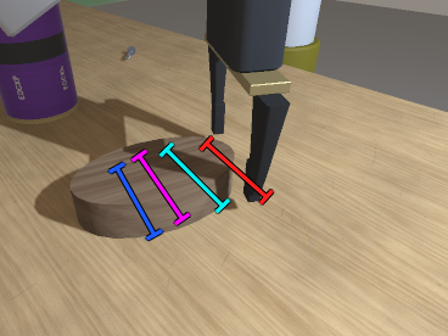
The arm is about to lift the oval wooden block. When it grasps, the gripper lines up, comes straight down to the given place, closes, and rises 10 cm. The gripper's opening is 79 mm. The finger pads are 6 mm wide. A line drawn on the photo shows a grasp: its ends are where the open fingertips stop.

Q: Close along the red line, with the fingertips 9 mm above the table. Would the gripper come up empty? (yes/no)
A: yes
